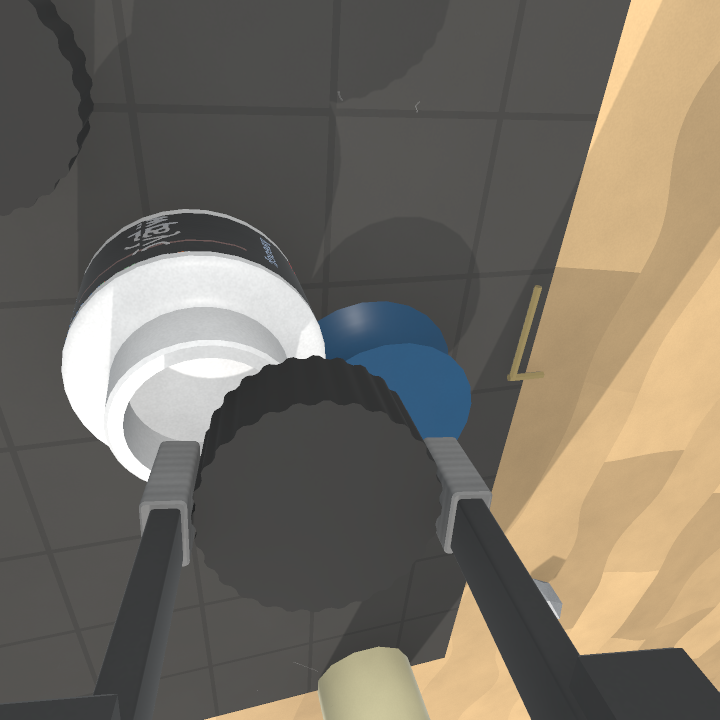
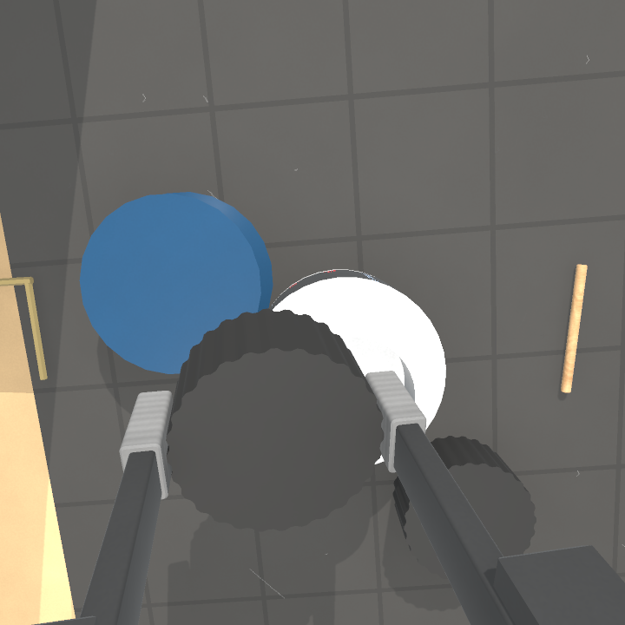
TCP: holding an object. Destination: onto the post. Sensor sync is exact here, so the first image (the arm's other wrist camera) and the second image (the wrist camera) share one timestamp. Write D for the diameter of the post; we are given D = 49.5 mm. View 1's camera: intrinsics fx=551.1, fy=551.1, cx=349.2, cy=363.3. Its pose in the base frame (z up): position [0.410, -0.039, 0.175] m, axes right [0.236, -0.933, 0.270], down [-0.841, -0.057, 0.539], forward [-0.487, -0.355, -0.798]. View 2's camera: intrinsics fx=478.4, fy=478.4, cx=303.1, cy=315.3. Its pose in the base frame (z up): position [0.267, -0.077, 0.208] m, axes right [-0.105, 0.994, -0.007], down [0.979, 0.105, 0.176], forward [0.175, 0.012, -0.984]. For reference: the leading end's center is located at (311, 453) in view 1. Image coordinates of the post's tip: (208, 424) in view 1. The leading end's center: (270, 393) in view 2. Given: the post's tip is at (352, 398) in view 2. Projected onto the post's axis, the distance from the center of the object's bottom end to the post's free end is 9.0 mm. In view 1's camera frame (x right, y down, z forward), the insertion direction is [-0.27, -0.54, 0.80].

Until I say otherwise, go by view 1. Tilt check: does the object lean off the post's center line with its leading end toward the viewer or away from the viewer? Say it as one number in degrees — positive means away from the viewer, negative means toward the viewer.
+13

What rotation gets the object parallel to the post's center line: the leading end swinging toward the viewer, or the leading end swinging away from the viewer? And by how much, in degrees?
Toward, 13 degrees

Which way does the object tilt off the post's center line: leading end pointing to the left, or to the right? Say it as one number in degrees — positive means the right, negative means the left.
+6

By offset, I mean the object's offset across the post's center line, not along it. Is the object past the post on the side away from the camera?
Yes

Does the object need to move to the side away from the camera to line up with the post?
No
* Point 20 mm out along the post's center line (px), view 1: (213, 479)
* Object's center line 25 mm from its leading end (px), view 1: (320, 511)
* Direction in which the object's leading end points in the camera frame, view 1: [-0.14, -0.36, 0.92]
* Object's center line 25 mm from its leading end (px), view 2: (278, 444)
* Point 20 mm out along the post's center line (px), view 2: (358, 423)
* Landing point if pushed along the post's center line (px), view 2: (272, 384)
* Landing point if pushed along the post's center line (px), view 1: (304, 431)

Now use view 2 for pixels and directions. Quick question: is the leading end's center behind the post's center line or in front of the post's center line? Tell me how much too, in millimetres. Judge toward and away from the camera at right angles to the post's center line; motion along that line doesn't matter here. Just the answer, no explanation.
In front, 6 mm

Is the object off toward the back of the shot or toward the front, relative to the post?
Toward the front
